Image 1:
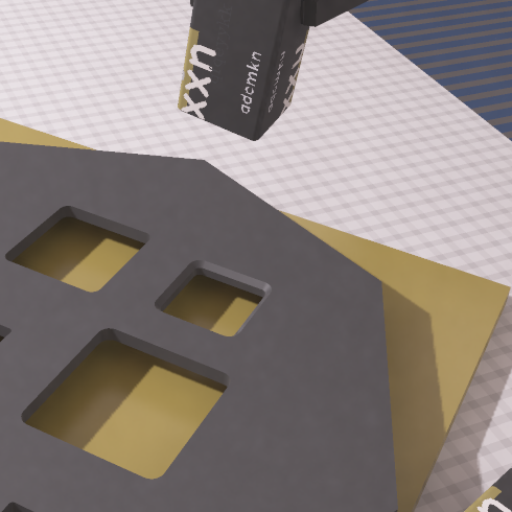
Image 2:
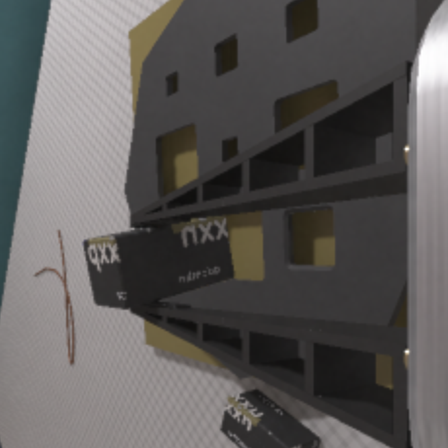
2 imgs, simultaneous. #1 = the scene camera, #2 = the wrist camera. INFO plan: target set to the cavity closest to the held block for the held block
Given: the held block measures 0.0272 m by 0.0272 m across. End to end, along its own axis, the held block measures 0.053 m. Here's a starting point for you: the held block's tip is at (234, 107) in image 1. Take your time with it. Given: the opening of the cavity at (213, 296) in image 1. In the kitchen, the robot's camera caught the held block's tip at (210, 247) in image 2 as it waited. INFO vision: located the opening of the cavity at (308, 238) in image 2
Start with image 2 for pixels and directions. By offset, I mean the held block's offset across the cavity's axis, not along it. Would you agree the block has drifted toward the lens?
Yes
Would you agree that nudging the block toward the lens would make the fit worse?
Yes
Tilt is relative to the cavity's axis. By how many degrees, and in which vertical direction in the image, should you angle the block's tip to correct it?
7.6° down
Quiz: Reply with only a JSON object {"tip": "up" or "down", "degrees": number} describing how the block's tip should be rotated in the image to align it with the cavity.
{"tip": "down", "degrees": 7.6}
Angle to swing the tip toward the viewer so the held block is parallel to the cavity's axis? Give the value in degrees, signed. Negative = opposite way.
-0.4
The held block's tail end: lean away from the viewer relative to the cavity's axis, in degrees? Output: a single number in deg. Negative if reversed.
0.4
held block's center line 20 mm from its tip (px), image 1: (246, 49)
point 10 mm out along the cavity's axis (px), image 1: (215, 274)
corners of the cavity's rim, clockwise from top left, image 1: (197, 261), (268, 287), (231, 334), (157, 305)
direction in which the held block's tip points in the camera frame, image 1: [-0.18, 0.73, 0.67]
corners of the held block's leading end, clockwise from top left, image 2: (187, 220), (225, 215), (235, 276), (196, 275)
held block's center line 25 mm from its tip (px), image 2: (163, 258)
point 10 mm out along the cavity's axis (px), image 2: (294, 239)
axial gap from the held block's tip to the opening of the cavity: 70.8 mm
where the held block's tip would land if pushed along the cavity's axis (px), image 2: (318, 239)
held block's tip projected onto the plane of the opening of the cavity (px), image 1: (223, 286)
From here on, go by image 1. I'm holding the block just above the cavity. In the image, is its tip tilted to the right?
No
